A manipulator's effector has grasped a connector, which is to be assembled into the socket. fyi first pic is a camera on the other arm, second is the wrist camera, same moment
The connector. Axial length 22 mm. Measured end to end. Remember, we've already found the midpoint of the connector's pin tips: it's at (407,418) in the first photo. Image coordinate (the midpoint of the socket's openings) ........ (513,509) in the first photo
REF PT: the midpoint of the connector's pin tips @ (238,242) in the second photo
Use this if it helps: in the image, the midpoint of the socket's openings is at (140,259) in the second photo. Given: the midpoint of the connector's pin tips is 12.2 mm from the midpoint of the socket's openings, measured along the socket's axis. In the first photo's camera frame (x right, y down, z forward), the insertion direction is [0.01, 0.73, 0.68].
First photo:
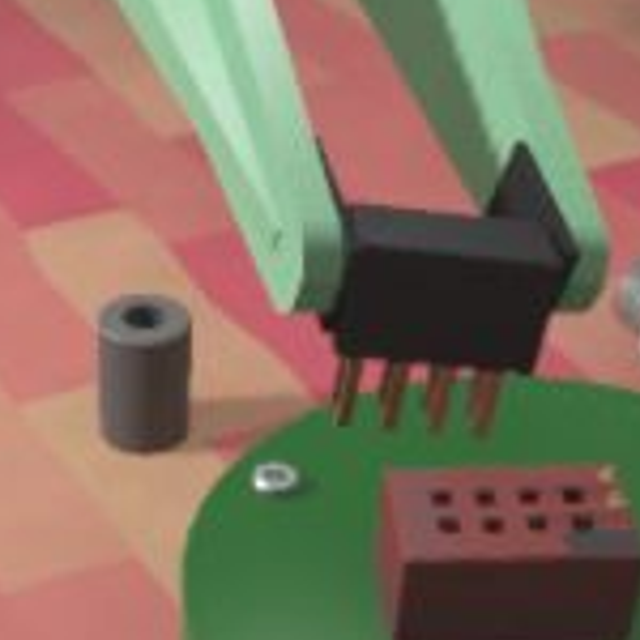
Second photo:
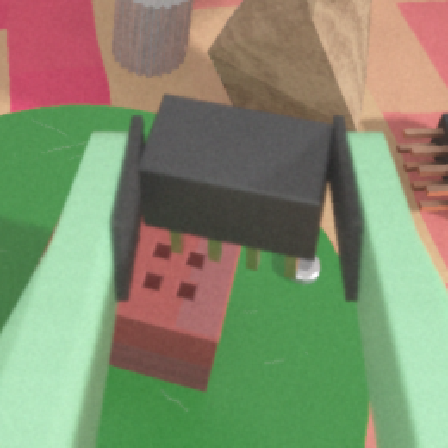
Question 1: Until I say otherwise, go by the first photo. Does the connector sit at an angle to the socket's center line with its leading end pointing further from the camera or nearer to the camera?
Nearer
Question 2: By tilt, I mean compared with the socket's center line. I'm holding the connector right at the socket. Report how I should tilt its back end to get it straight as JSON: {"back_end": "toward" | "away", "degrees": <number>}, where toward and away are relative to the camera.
{"back_end": "toward", "degrees": 7.6}
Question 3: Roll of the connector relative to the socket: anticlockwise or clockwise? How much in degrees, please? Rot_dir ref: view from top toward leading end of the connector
Clockwise, 1.1 deg
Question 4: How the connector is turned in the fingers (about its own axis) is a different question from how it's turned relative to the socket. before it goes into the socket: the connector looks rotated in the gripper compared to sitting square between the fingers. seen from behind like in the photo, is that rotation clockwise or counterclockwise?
clockwise
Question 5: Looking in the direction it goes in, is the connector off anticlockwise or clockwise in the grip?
clockwise
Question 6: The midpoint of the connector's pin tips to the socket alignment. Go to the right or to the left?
Right
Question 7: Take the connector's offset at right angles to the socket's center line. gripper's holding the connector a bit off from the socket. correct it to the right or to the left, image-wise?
to the right
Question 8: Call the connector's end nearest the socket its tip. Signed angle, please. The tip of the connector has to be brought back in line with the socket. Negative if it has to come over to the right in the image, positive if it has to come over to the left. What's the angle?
-5.6°
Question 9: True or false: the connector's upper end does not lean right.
false
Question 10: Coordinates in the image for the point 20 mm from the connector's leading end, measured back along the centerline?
(448,249)
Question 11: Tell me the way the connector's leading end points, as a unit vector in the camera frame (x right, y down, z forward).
[-0.11, 0.80, 0.59]
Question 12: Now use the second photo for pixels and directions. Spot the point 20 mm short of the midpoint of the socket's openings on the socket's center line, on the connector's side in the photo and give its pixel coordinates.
(151,172)
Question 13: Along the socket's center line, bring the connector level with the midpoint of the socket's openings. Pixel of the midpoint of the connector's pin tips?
(226,292)
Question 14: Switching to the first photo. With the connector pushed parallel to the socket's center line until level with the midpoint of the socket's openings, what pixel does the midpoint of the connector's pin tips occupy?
(396,504)
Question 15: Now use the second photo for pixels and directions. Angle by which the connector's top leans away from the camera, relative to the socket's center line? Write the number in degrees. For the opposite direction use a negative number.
-5.2
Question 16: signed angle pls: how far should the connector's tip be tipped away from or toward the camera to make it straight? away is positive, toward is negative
-5.2°
